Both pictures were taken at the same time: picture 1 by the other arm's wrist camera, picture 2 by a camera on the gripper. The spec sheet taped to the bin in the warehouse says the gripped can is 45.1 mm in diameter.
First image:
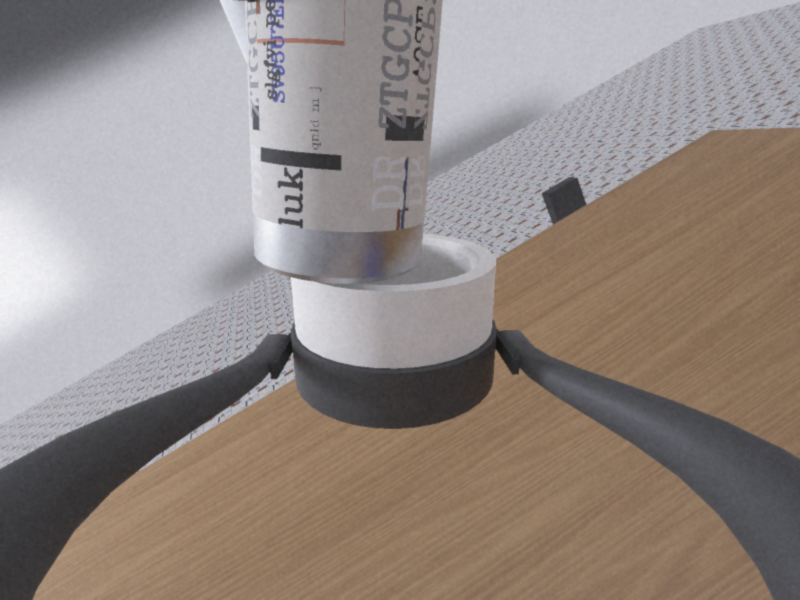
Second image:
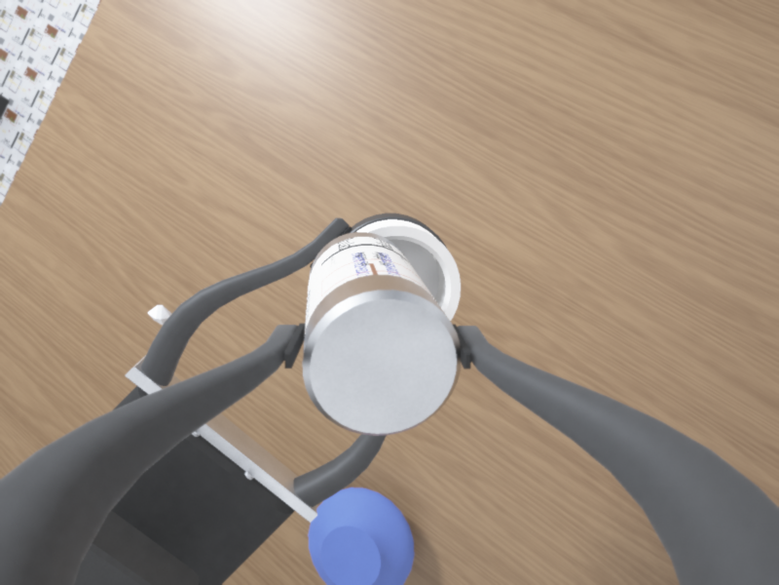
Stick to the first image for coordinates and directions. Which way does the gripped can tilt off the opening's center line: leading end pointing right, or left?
left
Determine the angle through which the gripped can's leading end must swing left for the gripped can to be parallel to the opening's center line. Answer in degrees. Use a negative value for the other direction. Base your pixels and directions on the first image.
-4
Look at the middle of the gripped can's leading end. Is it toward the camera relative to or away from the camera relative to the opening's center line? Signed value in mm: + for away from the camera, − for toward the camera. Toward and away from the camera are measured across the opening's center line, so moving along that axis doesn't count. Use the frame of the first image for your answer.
-7.4
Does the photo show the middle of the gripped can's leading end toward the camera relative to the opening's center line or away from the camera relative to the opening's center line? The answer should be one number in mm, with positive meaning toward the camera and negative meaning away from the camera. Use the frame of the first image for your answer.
7.4
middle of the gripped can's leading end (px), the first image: [339, 259]
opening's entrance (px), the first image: [393, 256]
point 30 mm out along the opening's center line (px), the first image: [391, 150]
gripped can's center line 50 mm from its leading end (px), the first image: [344, 60]
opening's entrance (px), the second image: [396, 290]
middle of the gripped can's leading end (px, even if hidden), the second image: [360, 281]
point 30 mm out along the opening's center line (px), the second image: [402, 310]
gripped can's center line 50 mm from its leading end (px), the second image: [371, 321]
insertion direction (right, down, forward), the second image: [-0.08, -0.26, 0.96]
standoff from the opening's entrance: 1.7 mm
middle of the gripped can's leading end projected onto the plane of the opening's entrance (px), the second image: [360, 280]
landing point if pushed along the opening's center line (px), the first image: [339, 265]
